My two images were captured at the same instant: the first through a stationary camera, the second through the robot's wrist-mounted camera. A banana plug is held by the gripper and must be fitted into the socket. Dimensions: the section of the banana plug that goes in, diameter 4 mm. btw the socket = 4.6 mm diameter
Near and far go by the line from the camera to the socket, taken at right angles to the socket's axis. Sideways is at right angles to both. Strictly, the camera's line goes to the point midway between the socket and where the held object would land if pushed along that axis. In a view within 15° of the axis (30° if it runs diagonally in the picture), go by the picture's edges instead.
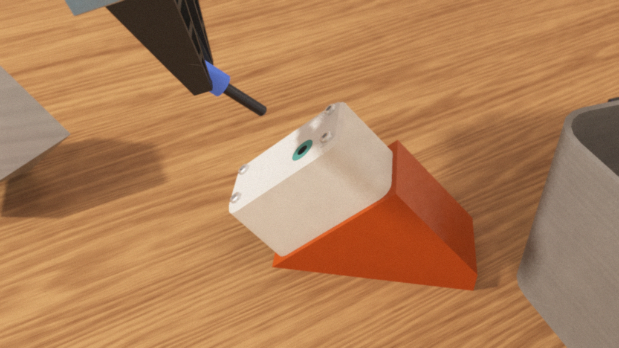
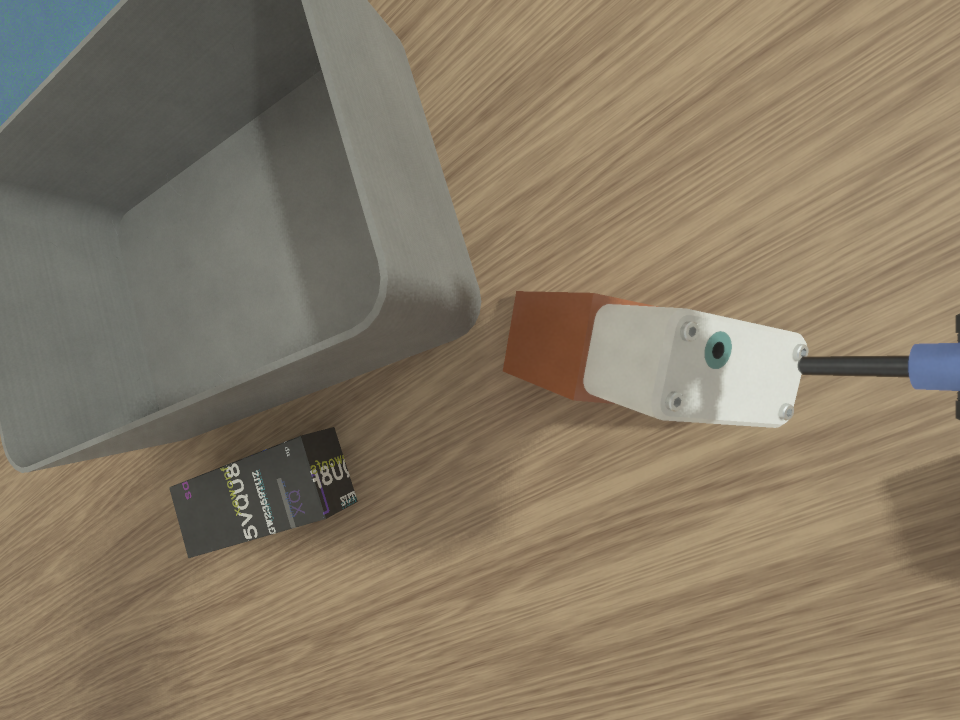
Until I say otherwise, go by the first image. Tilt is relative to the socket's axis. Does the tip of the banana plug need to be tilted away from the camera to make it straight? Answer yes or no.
no
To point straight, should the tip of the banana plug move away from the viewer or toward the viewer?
toward
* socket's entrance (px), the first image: (302, 150)
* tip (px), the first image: (264, 112)
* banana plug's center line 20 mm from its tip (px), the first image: (217, 82)
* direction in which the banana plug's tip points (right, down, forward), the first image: [0.75, 0.46, 0.47]
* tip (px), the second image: (800, 365)
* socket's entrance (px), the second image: (718, 350)
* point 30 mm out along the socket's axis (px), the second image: (856, 371)
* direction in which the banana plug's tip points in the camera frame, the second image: [-0.51, 0.00, 0.86]
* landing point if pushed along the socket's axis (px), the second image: (717, 352)
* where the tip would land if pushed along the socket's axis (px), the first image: (302, 149)
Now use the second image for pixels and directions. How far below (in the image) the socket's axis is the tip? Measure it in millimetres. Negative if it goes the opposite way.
+1
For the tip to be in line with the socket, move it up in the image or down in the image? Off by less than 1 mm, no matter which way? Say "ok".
ok
